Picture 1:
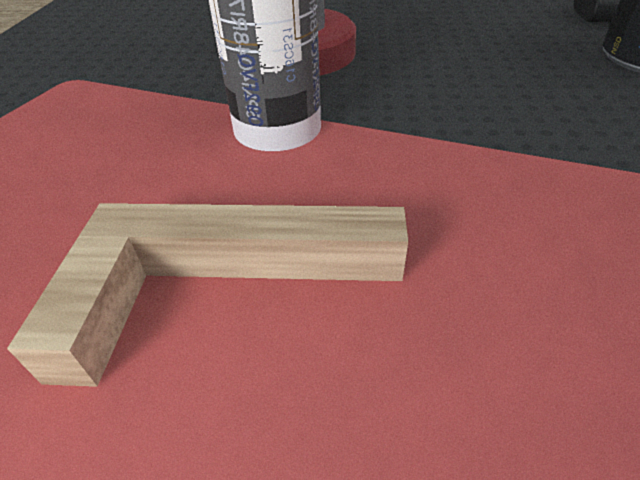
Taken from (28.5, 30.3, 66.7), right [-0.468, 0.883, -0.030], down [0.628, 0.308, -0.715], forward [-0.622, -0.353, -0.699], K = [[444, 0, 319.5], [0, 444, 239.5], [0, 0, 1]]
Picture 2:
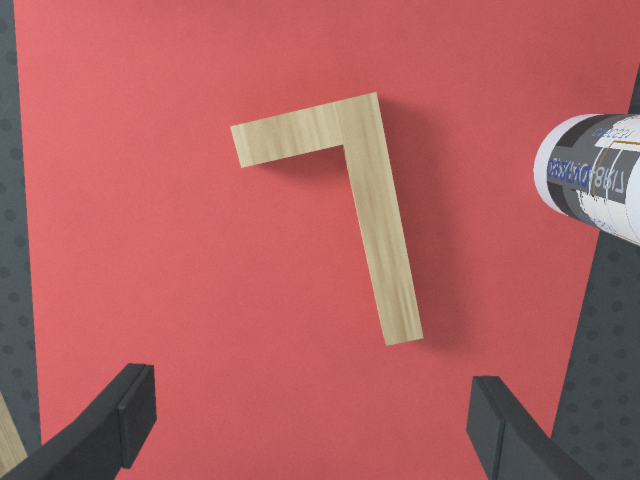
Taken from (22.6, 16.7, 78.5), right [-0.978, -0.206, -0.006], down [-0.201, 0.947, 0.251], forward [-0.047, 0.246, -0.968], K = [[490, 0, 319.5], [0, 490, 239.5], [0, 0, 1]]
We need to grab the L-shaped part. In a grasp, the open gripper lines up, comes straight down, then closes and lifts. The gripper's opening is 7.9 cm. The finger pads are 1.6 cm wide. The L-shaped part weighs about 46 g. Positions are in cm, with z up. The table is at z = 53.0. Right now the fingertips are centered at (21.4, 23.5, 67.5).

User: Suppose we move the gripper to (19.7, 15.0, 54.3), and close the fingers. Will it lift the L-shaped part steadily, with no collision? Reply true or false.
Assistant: false

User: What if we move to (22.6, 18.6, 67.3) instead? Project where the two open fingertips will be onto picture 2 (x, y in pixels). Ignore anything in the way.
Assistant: (134, 190) and (477, 202)

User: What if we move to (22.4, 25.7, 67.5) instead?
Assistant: (108, 456) and (409, 466)

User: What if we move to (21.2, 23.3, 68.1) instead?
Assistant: (158, 397) and (486, 408)

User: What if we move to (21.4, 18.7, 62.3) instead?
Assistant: (226, 177) and (464, 185)
